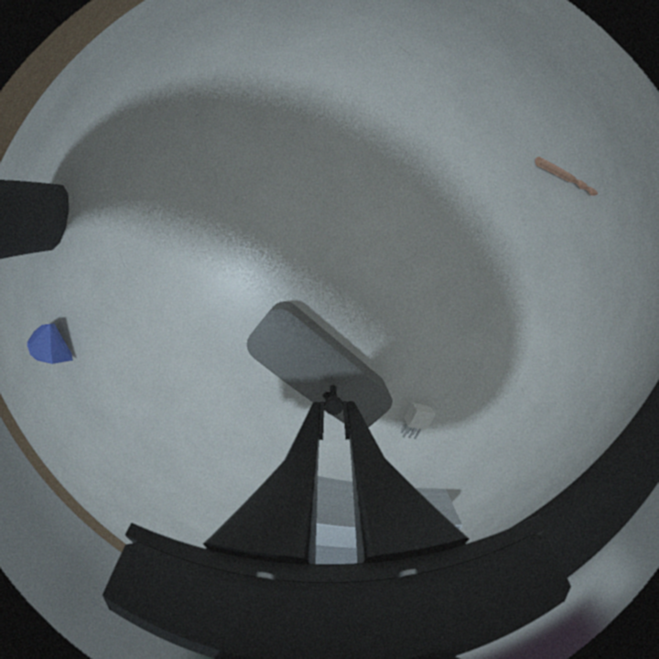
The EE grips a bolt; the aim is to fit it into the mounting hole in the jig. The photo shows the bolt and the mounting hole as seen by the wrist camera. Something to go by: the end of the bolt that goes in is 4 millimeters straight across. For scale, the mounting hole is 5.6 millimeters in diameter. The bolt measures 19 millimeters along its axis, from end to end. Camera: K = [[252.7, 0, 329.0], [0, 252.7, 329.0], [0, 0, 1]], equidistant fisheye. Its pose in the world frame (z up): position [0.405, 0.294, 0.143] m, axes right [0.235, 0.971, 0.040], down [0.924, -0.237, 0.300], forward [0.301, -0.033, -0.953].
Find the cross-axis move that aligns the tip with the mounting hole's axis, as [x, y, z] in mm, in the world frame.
[5.2, -4.6, 0.0]

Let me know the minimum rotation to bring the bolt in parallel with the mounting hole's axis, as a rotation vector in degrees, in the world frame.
[-3, -2, 0]

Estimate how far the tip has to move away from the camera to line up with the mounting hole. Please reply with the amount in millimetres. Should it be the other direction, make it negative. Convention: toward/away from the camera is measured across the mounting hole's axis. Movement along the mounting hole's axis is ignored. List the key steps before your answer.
Tip at [333, 387], mounting hole at [327, 396]
Gap along the axis ≈ 0.3 mm
Pushed straight in, it lands at [333, 387]
Its miss has a component of 8.7 px towards the camera
Scale that way ≈ 1.49 px/mm
Offset = 8.7 / 1.49 = 5.8 mm
Answer: 5.8

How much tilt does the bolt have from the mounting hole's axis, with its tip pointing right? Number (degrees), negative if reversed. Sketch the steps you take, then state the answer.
Tip at [333, 387]
10 mm back along its center line: [333, 397]
If it were straight, that would be at [334, 397]
The difference has a component of 0.9 px left
At about 1.9 px/mm, that's 0.9 / 1.9 = 0.5 mm
Its tail end leans asin(0.5 / 10) = 3° that way, so its tip points right
Answer: 3

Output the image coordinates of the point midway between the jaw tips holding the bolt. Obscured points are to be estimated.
[333, 404]

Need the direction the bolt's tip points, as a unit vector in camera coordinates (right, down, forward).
[0.00, -0.34, 0.94]

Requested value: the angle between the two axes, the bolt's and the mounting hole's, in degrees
3°
